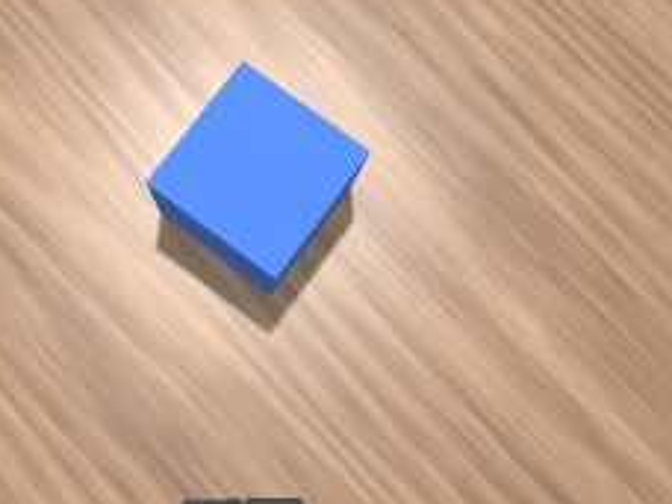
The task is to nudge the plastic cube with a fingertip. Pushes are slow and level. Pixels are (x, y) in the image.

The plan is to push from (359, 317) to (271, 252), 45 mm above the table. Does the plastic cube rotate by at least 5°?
Yes.
